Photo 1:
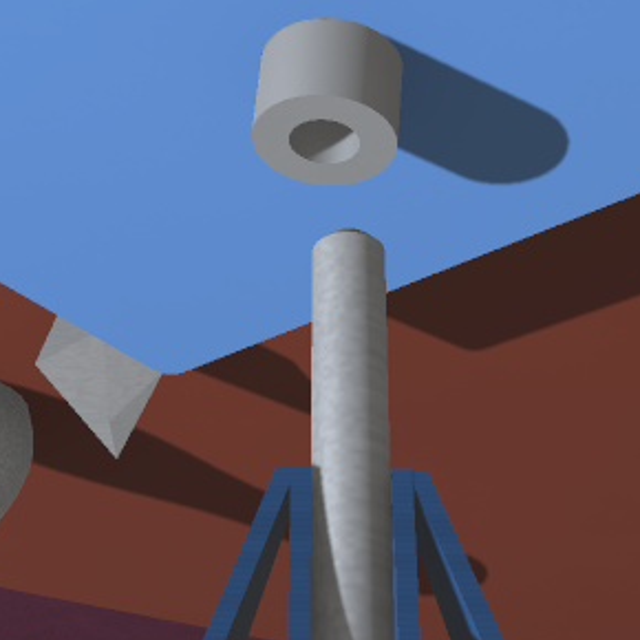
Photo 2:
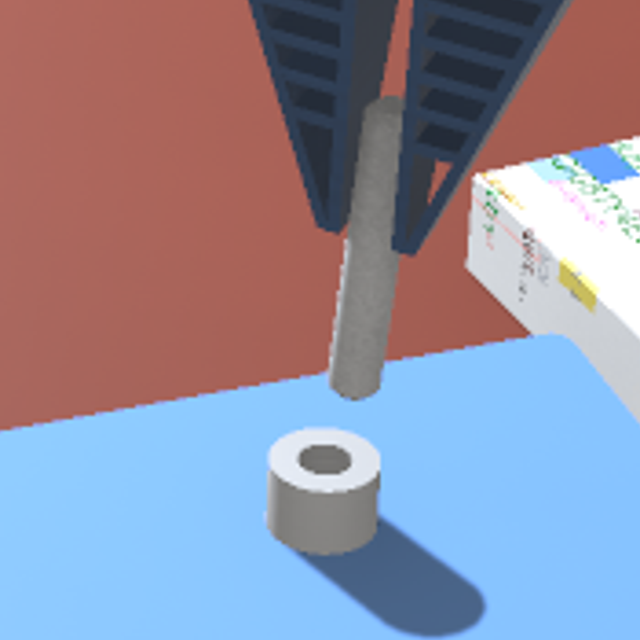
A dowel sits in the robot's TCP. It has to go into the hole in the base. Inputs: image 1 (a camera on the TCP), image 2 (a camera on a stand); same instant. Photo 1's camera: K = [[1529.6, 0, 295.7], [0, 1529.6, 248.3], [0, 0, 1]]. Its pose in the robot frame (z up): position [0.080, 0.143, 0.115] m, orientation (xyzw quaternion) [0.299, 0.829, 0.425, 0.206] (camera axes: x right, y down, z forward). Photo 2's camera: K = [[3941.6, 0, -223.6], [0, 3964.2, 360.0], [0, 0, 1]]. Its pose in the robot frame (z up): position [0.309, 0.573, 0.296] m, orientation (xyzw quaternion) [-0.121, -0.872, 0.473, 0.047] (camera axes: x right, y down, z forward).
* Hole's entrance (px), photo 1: (324, 142)
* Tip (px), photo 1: (348, 241)
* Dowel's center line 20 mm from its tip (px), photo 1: (350, 453)
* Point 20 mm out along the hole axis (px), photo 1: (305, 333)
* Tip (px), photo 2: (352, 389)
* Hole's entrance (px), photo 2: (324, 459)
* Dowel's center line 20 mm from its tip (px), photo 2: (373, 245)
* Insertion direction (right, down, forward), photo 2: [0.03, 0.84, 0.55]
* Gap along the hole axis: 10.6 mm
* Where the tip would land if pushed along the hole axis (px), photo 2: (348, 465)
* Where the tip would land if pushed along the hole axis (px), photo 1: (356, 144)

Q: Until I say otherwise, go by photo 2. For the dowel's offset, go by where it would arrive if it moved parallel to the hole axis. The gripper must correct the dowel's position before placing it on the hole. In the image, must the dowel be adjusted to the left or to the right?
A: To the left

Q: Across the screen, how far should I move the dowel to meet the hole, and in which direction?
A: 2.8 mm to the left

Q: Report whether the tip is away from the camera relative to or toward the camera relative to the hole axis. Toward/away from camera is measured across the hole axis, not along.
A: Toward

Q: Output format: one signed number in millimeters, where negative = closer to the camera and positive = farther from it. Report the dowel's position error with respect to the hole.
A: -1.0

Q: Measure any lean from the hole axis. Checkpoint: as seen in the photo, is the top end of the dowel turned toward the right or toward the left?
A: right

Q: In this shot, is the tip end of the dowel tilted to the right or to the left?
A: It's tilted to the left.

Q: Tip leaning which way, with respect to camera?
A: Away from the camera.

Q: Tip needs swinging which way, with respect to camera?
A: Toward the camera.
